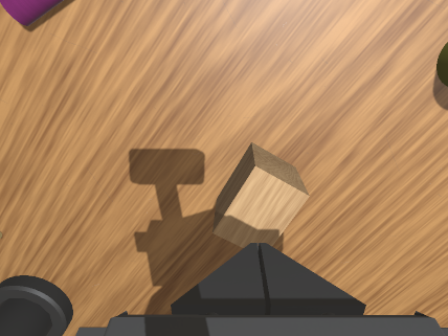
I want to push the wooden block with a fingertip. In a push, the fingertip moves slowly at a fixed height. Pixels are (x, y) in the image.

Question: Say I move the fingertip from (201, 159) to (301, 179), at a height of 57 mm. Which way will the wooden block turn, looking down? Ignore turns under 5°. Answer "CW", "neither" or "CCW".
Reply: CW
